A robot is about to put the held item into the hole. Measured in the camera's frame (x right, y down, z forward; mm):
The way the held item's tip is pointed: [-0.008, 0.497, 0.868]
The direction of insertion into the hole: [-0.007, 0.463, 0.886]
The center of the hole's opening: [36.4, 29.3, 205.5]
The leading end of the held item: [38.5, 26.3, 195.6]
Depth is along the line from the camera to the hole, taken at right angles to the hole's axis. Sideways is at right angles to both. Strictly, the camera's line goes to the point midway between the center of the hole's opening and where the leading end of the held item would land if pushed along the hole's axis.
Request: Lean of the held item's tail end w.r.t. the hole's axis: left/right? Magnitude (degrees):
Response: left, 1°
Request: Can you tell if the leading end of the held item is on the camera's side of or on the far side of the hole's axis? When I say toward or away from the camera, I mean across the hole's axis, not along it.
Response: camera's side
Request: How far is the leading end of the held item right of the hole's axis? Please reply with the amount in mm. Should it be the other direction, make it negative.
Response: 2.7
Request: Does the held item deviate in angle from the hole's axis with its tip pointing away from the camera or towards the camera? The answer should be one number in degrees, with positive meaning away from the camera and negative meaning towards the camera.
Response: -2
